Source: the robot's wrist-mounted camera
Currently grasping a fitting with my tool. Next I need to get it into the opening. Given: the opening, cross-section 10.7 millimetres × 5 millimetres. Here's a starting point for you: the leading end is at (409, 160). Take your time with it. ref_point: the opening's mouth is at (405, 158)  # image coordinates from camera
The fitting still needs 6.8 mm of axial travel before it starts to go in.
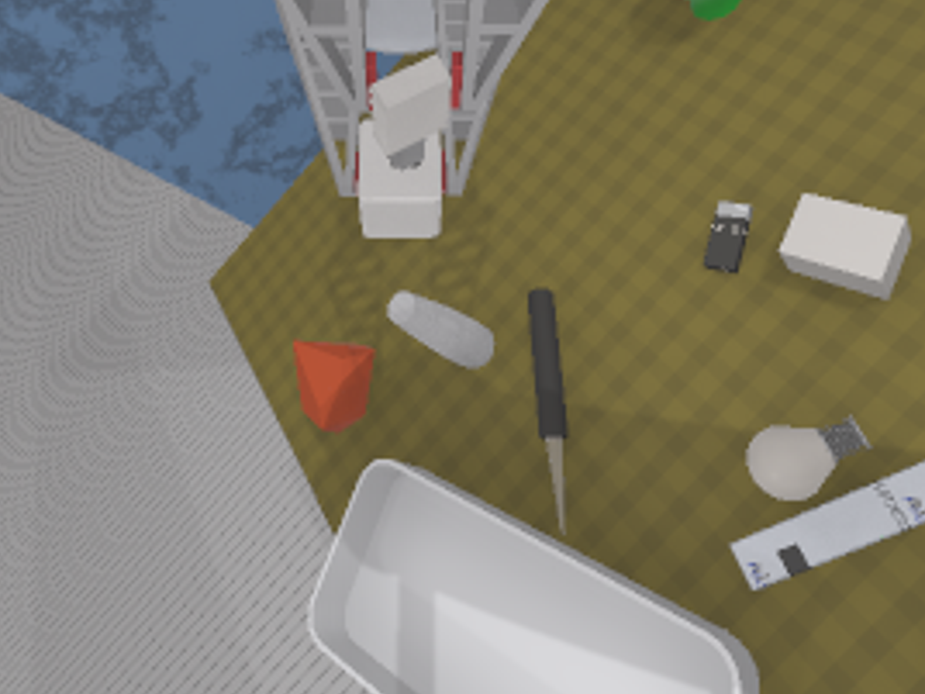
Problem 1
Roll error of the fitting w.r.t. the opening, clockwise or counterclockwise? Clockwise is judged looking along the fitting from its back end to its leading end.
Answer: counterclockwise
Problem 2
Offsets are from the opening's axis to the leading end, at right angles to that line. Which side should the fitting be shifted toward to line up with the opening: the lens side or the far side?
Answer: the far side
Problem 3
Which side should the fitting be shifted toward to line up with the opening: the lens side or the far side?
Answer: the far side
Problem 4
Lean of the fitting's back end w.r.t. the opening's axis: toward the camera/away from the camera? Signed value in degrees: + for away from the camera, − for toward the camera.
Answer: -6
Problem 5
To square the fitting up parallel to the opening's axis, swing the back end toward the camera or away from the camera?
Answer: away
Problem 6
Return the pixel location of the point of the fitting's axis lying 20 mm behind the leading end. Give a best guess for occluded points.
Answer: (410, 124)
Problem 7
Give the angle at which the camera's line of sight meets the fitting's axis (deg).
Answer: 24
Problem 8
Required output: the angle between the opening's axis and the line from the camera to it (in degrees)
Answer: 31
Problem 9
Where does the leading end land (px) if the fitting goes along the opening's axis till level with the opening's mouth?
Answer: (409, 173)
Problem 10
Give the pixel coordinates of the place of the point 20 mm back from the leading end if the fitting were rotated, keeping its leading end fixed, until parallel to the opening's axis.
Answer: (408, 116)
